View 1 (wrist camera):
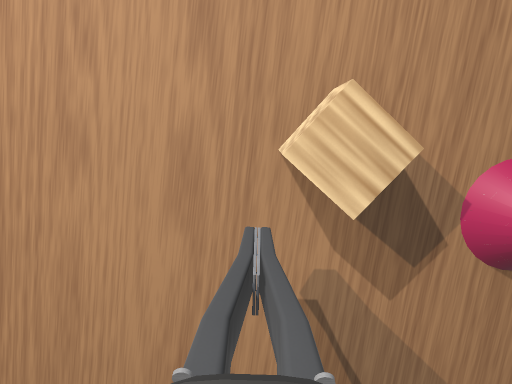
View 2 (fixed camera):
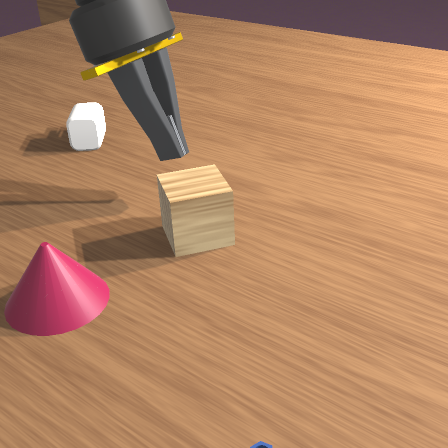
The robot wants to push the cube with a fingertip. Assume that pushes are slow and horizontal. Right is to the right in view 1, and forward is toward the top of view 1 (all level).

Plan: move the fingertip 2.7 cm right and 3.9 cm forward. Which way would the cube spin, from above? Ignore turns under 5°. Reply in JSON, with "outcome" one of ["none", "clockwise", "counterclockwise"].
{"outcome": "clockwise"}

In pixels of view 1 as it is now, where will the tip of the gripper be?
[320, 158]

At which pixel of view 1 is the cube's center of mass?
[342, 148]

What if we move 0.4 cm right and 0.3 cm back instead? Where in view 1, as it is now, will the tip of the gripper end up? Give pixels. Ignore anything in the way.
[267, 252]

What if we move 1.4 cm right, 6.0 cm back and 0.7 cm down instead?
[284, 360]

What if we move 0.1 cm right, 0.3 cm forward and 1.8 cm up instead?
[258, 253]

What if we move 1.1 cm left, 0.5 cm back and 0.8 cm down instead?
[234, 250]
